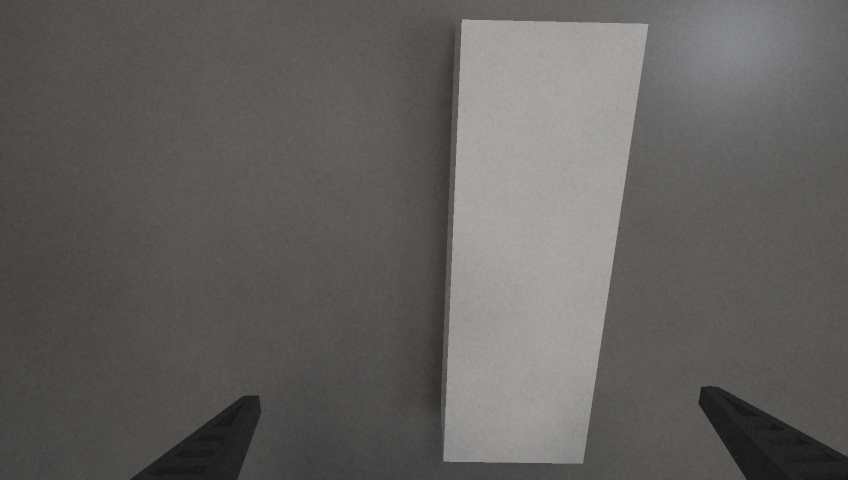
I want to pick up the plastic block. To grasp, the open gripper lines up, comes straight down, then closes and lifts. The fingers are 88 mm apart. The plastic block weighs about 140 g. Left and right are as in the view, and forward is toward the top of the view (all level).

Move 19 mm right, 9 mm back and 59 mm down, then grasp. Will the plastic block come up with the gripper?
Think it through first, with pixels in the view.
Open fingertips: (376, 309) and (666, 303)
Their height above the table: 16 mm
Way in: clear.
The fingers overlap it by 10 mm from their tips.
Width at the pads: 44 mm
Once gripped, the pads press on it head-on.
Weight: about 140 g
Center of mass: (523, 256), 15 mm horizontally from the middle of where it's gripped
The pads can hold that.
Answer: Yes.

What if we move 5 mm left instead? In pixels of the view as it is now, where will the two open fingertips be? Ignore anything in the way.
(236, 403) and (676, 395)

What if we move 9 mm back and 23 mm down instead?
(289, 375) and (649, 368)

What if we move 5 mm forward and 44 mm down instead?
(302, 287) and (626, 281)

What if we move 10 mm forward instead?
(255, 362) and (708, 353)

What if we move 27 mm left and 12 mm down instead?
(153, 371) and (553, 362)
